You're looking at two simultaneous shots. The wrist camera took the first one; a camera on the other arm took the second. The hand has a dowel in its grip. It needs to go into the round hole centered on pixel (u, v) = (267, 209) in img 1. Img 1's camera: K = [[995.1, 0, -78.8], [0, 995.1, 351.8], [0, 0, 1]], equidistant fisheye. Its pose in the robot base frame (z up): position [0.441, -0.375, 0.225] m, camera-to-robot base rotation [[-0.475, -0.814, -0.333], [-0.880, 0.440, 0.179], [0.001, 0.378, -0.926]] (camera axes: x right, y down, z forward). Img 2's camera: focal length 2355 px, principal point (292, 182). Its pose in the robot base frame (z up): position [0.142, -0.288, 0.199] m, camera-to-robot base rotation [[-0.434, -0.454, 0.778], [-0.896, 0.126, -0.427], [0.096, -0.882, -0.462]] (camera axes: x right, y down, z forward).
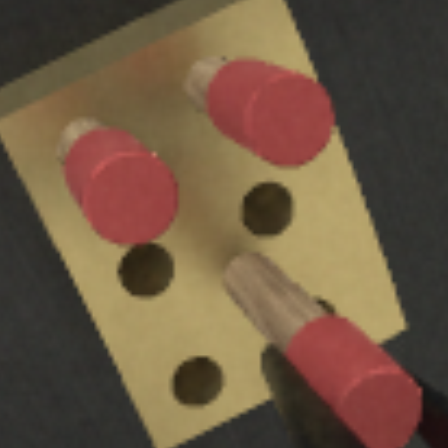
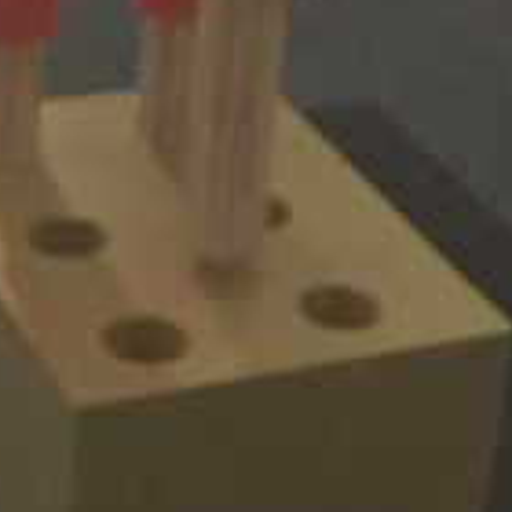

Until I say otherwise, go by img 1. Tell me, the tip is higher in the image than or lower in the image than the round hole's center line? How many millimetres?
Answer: Lower, 12.2 mm

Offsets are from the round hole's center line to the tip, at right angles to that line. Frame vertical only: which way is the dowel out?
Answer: Toward the bottom
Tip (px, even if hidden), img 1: (247, 275)
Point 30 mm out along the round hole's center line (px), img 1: (330, 258)
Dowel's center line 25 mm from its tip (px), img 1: (293, 323)
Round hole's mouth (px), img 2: (251, 210)
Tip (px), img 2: (221, 248)
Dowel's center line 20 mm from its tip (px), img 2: (234, 100)
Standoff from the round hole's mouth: 0.9 mm
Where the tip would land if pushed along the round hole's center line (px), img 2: (221, 254)
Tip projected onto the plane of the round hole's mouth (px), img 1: (245, 273)
